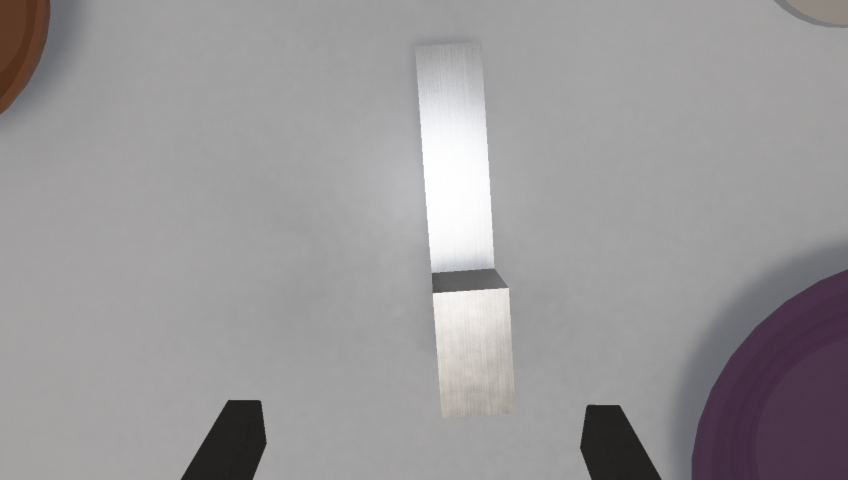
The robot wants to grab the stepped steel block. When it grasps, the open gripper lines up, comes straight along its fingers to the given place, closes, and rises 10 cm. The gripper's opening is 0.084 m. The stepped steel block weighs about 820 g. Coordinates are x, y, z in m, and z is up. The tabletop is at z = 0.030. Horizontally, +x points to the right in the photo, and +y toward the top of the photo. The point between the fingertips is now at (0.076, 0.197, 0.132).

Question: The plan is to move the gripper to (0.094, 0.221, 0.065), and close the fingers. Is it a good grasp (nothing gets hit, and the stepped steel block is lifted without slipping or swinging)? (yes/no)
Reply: yes

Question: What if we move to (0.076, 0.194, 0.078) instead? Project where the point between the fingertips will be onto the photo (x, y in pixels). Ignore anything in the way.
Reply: (424, 362)
